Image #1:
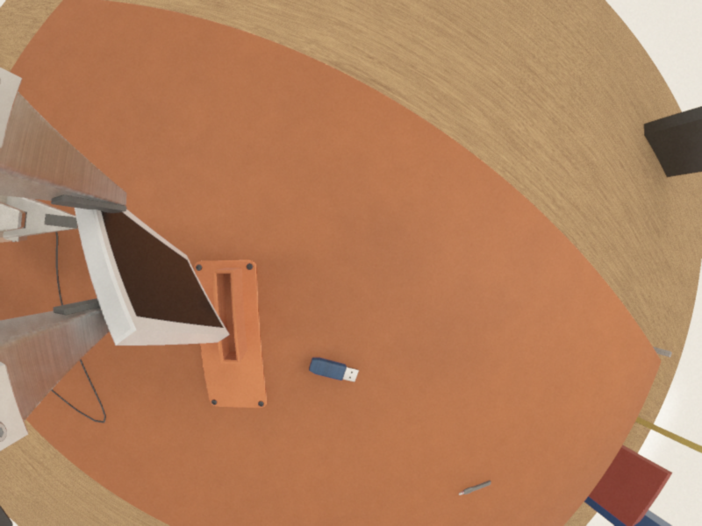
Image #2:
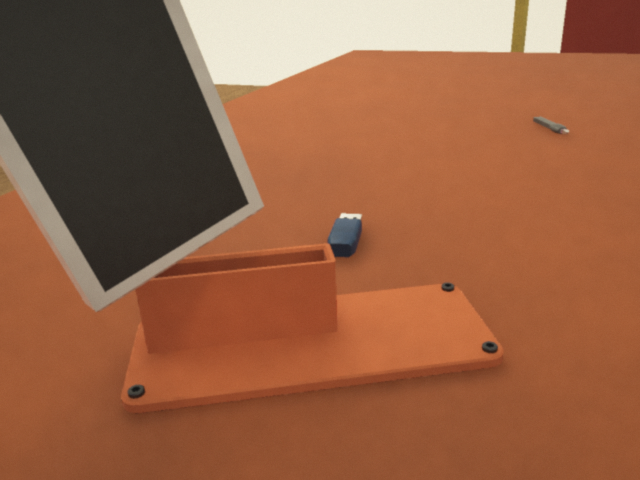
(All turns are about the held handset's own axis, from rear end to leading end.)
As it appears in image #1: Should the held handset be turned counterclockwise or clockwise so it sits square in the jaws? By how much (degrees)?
Clockwise, 32 degrees
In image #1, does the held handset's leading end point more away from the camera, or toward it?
Away
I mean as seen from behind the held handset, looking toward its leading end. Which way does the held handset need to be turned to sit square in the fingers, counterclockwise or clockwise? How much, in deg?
Clockwise, 32 degrees
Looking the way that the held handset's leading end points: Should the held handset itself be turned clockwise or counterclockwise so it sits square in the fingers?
Clockwise
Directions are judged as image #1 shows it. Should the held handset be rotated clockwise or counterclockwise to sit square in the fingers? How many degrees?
Clockwise, 32 degrees
